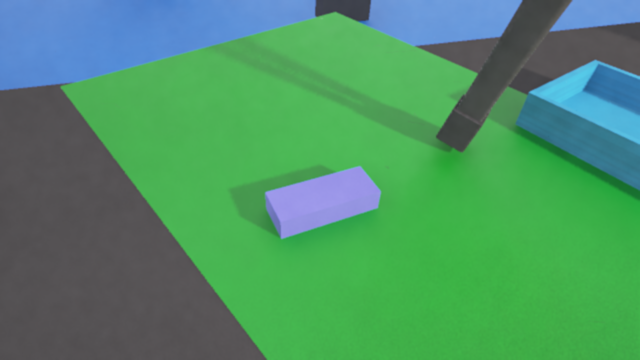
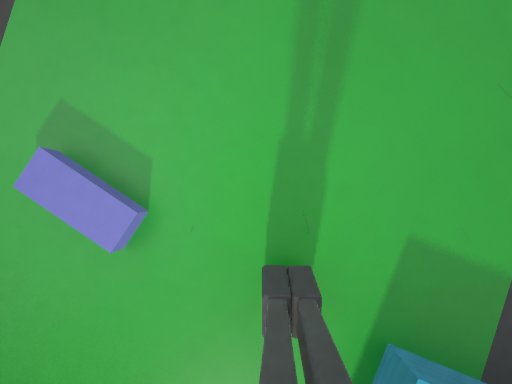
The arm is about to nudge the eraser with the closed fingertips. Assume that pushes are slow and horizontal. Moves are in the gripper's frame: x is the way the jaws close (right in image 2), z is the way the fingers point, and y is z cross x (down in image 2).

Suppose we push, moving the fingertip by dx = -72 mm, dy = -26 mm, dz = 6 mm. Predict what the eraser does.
It slides along with almost no turn.

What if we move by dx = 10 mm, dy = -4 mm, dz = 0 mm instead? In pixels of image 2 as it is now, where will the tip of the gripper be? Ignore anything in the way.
(309, 275)

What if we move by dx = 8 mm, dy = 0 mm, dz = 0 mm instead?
(305, 283)
